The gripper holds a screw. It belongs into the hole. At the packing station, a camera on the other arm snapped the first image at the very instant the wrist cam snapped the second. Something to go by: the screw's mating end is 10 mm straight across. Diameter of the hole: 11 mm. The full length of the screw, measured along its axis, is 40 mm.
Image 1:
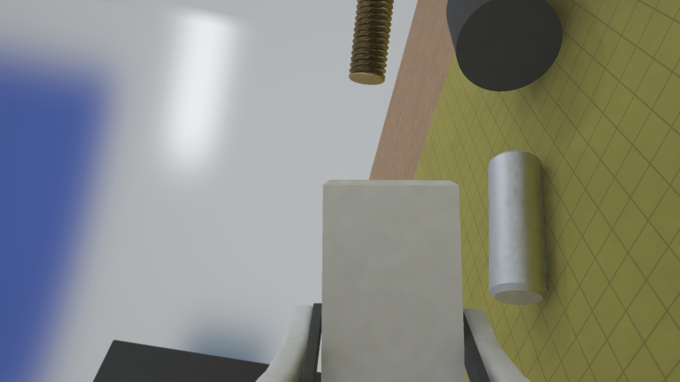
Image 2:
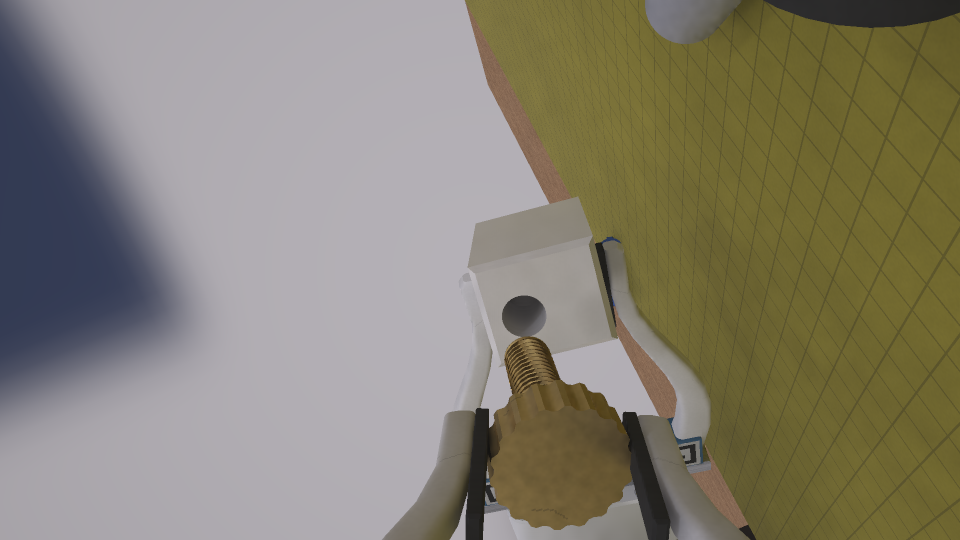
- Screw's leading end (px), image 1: [366, 80]
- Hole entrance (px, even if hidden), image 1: [364, 187]
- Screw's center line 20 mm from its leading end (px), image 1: [374, 7]
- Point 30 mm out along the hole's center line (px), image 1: [364, 75]
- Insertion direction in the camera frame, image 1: [0.00, 0.99, -0.17]
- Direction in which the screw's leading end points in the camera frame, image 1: [-0.11, 0.99, -0.07]
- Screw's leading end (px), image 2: [526, 356]
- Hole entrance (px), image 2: [524, 316]
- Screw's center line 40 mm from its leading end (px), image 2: [562, 470]
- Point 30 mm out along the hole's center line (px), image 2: [526, 367]
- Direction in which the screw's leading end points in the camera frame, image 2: [-0.09, -0.36, 0.93]
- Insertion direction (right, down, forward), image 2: [0.04, -0.30, 0.95]
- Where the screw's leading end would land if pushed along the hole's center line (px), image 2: [524, 307]
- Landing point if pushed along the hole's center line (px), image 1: [367, 189]

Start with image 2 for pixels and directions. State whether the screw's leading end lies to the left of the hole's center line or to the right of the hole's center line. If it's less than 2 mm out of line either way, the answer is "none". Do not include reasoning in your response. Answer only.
none

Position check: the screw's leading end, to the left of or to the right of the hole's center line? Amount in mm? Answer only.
Right, 0.3 mm

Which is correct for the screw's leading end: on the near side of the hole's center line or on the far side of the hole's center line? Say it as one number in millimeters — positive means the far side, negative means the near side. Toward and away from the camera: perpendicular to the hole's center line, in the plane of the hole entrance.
-2.4

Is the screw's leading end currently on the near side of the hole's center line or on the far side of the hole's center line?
Near side

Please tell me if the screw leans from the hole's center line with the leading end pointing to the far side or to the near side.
Near side

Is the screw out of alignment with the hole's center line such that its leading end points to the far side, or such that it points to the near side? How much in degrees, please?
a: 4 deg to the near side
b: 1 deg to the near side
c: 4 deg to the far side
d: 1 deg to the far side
a

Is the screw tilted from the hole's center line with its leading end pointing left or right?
Left

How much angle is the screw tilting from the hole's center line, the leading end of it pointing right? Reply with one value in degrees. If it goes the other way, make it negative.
-7

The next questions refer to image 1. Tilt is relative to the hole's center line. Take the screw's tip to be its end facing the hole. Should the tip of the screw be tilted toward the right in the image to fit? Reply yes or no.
yes

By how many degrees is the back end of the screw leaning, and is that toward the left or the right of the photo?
7°, toward the right.
